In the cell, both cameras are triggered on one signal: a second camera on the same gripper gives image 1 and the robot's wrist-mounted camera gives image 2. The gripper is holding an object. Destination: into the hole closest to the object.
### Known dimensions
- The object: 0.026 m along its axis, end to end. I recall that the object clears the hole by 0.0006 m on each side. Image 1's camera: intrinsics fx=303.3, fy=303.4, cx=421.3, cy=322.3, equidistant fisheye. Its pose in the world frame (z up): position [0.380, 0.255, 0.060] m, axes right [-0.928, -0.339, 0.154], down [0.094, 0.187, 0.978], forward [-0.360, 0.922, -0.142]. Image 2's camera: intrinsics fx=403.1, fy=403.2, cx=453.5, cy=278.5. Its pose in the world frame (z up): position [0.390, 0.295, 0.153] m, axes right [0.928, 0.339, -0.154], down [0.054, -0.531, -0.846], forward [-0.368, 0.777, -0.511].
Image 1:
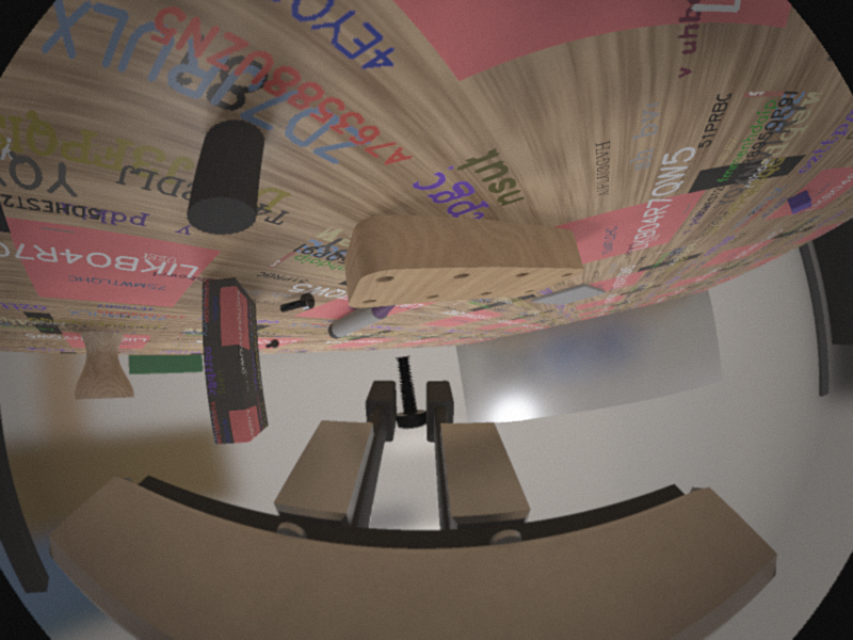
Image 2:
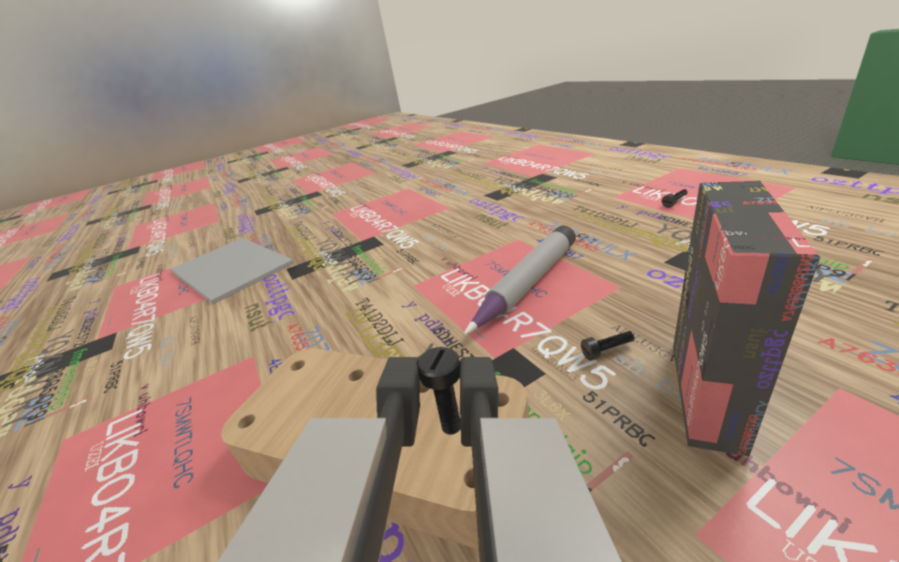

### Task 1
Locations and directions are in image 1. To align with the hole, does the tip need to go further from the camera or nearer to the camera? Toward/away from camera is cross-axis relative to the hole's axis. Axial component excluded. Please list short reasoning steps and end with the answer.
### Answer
Image 1: tip at (402, 356), hole at (385, 279)
Image 2: tip at (451, 427), hole at (474, 477)
Let g be the gap along the axis, d the offset away from image 1's camera, and s the offset to the right in image 1
s ≈ 2.5 mm
In image 1 it looks 29.2 mm out along the axis: 0.96 g + 0.3 d = 29.2
In image 2 it looks 14.5 mm out along the axis: 0.55 g + 0.82 d + 0.19 s = 14.5
Solving: g = 31.7 mm, d = -4.2 mm
So: Further
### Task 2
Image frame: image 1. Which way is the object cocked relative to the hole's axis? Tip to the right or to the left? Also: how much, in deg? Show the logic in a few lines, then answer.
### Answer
Tip at (402, 356)
20 mm back along its center line: (410, 409)
If it were straight, that would be at (410, 409)
The difference has a component of 0.8 px to the left
At about 2.68 px/mm, that's 0.8 / 2.68 = 0.3 mm
Its tail end leans asin(0.3 / 20) = 1° that way, so its tip points to the right
So: Right, 1°
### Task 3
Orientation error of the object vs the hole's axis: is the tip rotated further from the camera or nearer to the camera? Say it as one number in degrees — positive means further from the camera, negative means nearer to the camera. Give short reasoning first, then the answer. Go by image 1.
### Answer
If it were straight, the object would be seen about 88° from end-on
It's seen about 88° from end-on
Its tail end leans 88 - 88 = 0°
So: 0
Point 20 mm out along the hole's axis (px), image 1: (391, 328)
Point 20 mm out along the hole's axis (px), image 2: (466, 440)
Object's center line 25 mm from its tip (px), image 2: (438, 363)
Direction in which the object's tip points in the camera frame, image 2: [0.14, 0.85, 0.50]
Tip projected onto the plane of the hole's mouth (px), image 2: (466, 489)
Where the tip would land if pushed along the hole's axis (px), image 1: (391, 275)
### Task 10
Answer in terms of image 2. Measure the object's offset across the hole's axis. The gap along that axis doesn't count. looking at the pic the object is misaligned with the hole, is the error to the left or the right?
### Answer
to the left
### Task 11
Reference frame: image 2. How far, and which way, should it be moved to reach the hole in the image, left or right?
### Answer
3.5 mm right
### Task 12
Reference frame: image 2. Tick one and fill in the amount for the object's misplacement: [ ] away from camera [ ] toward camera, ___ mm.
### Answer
Toward camera, 3.4 mm
